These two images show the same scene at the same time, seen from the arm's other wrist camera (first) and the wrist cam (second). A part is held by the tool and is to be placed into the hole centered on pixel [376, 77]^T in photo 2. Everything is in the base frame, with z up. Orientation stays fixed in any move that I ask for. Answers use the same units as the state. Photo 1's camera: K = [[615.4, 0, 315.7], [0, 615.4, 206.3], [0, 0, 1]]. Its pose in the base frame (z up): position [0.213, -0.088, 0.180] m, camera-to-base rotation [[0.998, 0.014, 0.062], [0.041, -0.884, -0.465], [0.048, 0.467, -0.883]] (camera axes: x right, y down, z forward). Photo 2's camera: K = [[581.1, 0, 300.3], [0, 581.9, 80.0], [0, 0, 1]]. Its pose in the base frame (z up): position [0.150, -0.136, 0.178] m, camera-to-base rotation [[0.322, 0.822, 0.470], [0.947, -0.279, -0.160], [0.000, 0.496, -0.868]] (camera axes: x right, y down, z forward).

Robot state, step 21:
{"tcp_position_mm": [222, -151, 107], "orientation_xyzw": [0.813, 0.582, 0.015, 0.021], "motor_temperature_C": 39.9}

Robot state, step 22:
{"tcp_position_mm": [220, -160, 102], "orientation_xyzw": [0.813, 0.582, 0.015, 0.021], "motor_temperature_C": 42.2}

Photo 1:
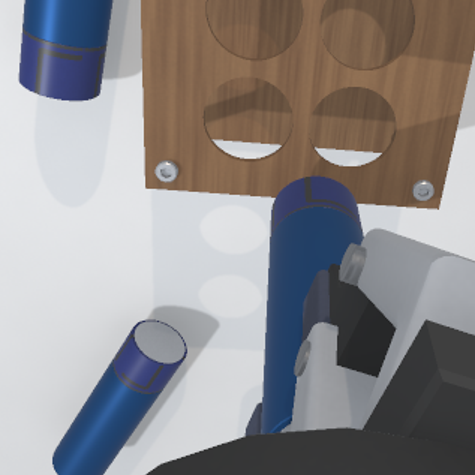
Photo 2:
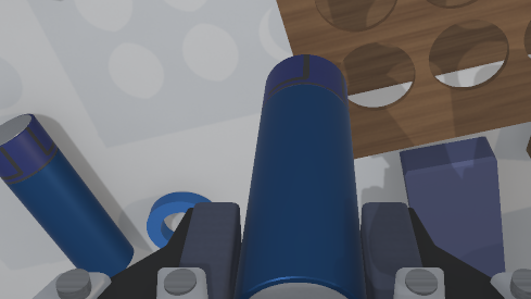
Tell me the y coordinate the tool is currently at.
-160
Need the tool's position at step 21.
[222, -151, 107]
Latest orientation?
[0.813, 0.582, 0.015, 0.021]
